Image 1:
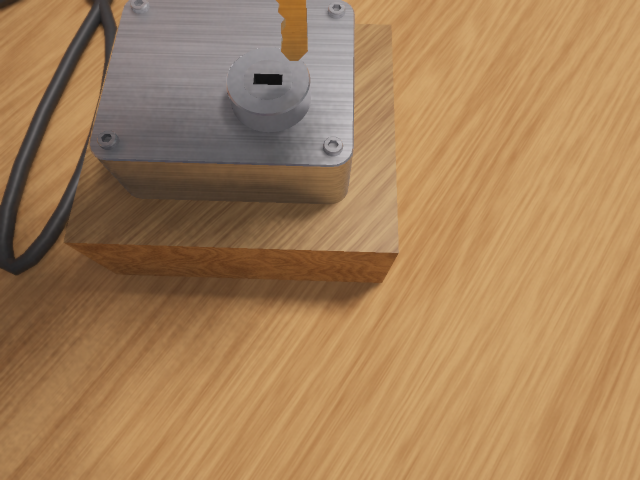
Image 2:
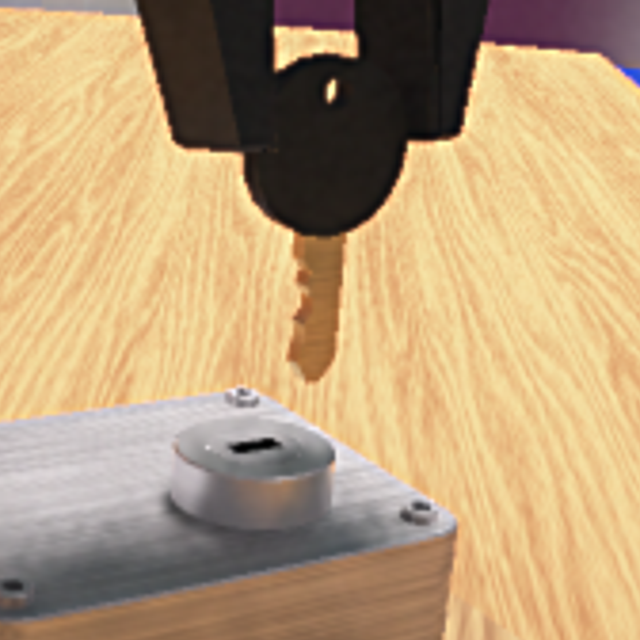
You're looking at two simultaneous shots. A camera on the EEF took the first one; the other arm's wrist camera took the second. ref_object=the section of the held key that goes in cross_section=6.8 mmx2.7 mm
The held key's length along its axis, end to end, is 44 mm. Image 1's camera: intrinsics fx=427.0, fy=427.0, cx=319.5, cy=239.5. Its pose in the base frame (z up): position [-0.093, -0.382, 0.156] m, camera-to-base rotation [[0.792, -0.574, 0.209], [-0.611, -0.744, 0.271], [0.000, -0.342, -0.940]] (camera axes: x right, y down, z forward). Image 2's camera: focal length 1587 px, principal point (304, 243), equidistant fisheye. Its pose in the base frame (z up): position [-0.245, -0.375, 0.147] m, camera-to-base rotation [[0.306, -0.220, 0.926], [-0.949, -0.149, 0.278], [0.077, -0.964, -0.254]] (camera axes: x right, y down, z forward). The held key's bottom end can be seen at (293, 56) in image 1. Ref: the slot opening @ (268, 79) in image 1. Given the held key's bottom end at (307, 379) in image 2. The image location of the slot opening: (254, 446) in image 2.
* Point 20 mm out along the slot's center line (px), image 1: (257, 14)
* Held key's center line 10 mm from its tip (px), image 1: (291, 21)
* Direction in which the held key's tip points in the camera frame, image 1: [0.00, 0.34, 0.94]
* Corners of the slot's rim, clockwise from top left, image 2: (224, 445), (271, 437), (285, 446), (237, 454)
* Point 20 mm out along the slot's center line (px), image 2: (265, 304)
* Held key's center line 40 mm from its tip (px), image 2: (331, 86)
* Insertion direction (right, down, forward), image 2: [-0.08, 0.96, 0.25]
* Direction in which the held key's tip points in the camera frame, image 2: [-0.08, 0.96, 0.25]
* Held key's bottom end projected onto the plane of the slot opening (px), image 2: (302, 440)
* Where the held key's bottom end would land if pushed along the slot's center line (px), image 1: (295, 82)

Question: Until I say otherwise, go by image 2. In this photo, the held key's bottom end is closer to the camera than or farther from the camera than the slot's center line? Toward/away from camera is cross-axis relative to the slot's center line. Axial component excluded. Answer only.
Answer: Farther

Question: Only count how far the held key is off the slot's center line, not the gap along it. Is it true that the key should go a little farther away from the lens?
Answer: No

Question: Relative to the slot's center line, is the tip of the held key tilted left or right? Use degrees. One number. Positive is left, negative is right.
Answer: 0

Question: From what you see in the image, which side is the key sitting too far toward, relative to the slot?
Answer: The right

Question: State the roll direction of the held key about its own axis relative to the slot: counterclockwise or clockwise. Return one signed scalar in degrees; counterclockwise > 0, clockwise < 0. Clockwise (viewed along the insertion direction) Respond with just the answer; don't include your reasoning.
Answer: 2

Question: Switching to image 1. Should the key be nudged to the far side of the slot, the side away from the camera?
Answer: Yes
